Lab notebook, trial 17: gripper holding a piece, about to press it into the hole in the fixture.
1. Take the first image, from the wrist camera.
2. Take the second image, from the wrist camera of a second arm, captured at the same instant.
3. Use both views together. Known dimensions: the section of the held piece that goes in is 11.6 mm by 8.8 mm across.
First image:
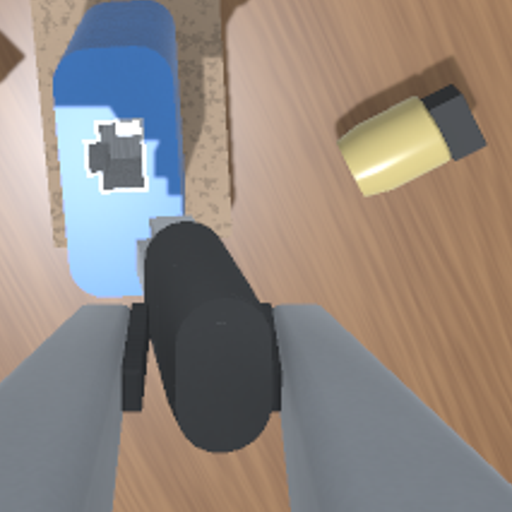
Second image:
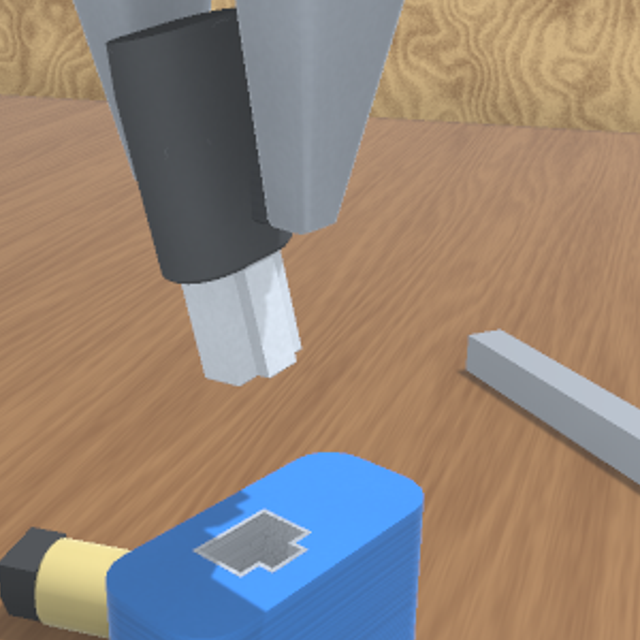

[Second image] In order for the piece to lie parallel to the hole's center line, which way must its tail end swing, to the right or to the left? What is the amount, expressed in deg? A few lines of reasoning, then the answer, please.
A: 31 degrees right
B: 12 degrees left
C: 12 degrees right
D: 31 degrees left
Tip at [254, 364]
30 mm back along its center line: [201, 142]
If it were straight, that would be at [252, 136]
The difference has a component of 51.7 px to the left
At about 8.3 px/mm, that's 51.7 / 8.3 = 6.2 mm
Its tail end leans asin(6.2 / 30) = 12° that way, so its tip points to the right
Final answer: C
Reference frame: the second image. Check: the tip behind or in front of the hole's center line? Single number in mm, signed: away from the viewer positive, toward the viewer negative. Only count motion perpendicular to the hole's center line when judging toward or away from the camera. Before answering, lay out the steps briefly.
The second image: tip at [254, 364], hole at [253, 541]
The first image: tip at [171, 252], hole at [121, 155]
Let g be the gap along the axis, d the offset away from the second image's camera, and s the offset to the right in the second image
s ≈ 0.3 mm
In the second image it looks 22.8 mm out along the axis: 0.83 g + 0.55 d = 22.8
In the first image it looks 10.3 mm across the axis (right is positive): 0.84 d - 0.54 s = 10.3
Solving: g = 19.2 mm, d = 12.5 mm
Final answer: 12.5
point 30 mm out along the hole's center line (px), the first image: [108, 230]
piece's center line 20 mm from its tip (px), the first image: [190, 297]
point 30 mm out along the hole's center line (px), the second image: [251, 322]
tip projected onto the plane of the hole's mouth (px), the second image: [254, 491]
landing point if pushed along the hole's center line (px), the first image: [172, 202]
